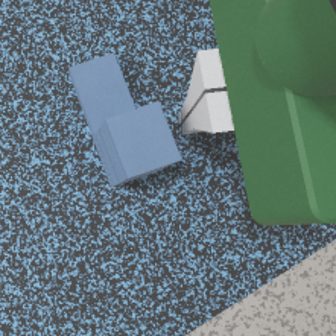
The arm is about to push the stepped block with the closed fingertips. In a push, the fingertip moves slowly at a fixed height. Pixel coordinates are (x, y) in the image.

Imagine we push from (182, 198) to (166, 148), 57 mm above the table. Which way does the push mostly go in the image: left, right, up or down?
up

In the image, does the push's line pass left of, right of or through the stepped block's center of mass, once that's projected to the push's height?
Right of it

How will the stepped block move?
It slides, and turns counterclockwise by about 10° (seen from above).
